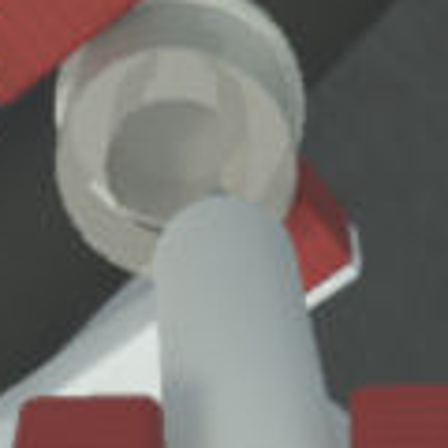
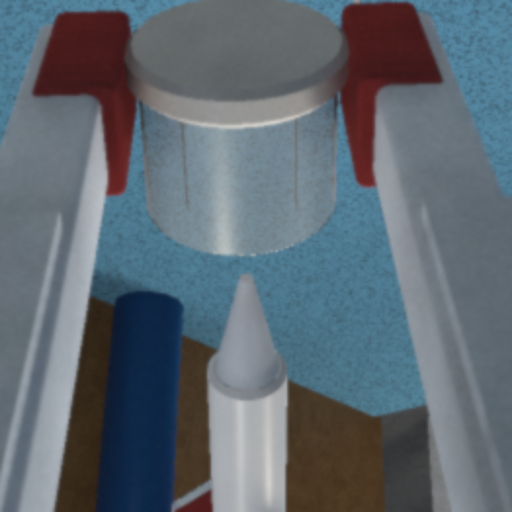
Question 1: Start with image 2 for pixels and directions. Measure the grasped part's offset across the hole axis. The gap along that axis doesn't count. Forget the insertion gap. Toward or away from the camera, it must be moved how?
Toward the camera
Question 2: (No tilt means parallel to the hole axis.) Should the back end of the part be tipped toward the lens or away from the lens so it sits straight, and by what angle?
Toward the lens, 3°
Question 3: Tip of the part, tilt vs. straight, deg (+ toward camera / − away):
3°
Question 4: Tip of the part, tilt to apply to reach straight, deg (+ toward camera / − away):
-3°
